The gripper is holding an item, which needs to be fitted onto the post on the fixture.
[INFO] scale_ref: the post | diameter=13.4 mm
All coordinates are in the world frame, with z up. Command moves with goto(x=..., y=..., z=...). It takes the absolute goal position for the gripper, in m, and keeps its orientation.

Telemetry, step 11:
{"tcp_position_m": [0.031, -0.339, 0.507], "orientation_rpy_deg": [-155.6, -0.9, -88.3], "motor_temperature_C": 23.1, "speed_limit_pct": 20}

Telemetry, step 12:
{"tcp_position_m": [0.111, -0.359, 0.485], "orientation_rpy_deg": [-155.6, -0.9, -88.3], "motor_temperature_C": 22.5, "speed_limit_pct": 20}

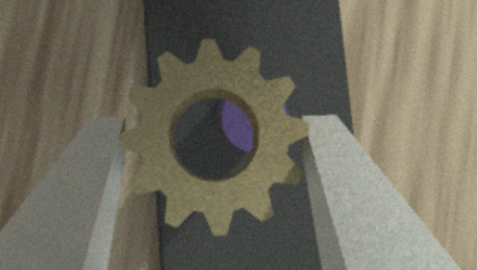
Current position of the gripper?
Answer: [0.111, -0.359, 0.485]

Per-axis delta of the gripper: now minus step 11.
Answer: [0.080, -0.020, -0.022]
